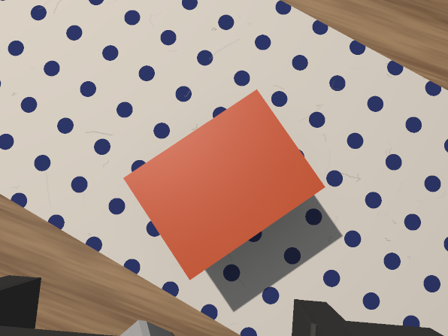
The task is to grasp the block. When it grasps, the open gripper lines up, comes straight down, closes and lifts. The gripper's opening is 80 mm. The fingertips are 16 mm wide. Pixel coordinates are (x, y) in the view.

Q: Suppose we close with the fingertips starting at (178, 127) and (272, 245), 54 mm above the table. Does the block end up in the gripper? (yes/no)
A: yes
